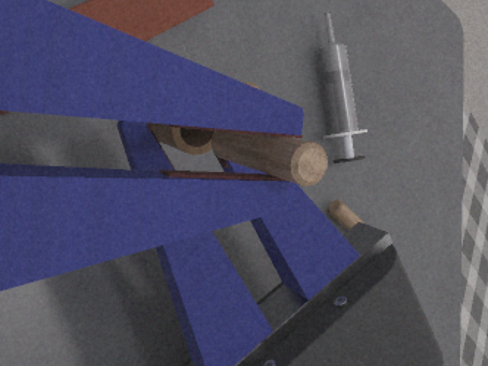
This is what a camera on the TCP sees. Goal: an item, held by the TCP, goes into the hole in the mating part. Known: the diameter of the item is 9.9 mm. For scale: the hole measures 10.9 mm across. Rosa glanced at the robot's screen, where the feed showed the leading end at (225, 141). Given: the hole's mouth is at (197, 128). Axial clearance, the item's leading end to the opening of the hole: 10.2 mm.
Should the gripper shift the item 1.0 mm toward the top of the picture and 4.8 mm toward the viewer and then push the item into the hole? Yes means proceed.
Yes. It's already straight, so go ahead.
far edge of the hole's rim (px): (213, 133)
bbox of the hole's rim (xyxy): [180, 110, 214, 146]
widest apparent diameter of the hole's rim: 37 px
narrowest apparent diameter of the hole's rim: 34 px
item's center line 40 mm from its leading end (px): (302, 162)
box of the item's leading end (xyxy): [213, 128, 237, 154]
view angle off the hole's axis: 23 degrees
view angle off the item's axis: 27 degrees
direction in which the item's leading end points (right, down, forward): [-0.57, -0.11, 0.81]
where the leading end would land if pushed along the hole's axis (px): (211, 136)
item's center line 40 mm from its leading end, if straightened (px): (301, 165)
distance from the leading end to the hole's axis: 4.9 mm
